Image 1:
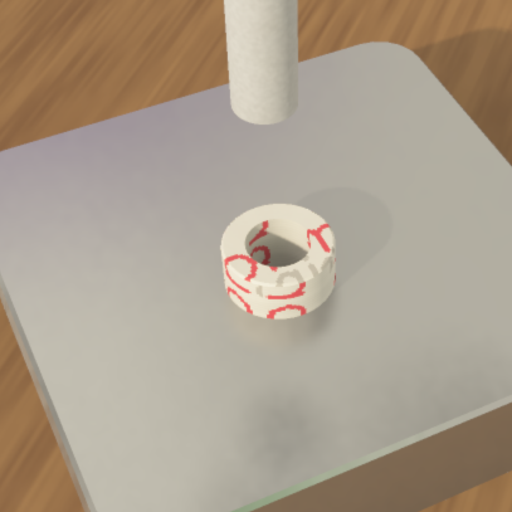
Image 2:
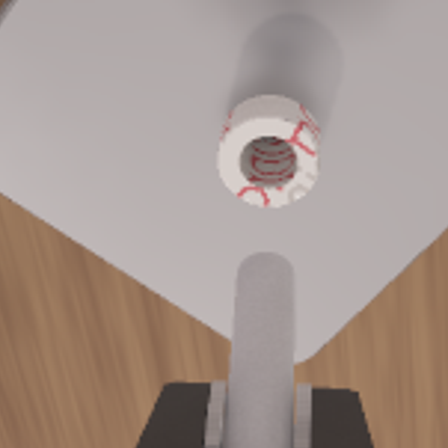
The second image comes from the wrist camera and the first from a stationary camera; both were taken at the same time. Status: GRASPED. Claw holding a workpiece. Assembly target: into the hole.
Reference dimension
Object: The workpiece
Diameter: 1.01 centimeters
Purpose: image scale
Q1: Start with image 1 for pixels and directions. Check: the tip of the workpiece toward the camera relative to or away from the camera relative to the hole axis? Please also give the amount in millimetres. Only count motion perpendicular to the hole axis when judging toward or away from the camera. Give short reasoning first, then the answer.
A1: Image 1: tip at (264,102), hole at (278,242)
Image 2: tip at (265,276), hole at (268,162)
Let g be the gap along the axis, d the offset away from image 1's camera, and s the offset to the right in image 1
s ≈ -0.9 mm
In image 1 it looks 21.0 mm out along the axis: 0.69 g + 0.73 d = 21.0
In image 2 it looks 19.3 mm out along the axis: 0.48 g - 0.72 d - 0.5 s = 19.3
Solving: g = 34.1 mm, d = -3.5 mm
So: toward, 3.5 mm
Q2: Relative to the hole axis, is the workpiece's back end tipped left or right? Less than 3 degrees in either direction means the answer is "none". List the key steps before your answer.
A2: Tip at (264,102)
10 mm back along its center line: (262,47)
If it were straight, that would be at (261,47)
The difference has a component of 1.1 px right
At about 7.02 px/mm, that's 1.1 / 7.02 = 0.2 mm
Its back end leans asin(0.2 / 10) = 1° that way, so its tip points left
So: none
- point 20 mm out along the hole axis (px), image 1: (273,156)
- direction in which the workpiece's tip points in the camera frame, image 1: [-0.03, 0.64, 0.77]
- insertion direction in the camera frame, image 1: [-0.01, 0.65, 0.76]
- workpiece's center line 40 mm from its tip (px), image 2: (259,429)
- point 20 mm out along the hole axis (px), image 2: (264,217)
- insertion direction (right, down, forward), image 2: [0.02, -0.62, 0.79]
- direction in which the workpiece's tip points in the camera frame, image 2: [0.01, -0.62, 0.79]
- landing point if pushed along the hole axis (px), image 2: (273,178)
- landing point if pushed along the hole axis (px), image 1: (273,256)
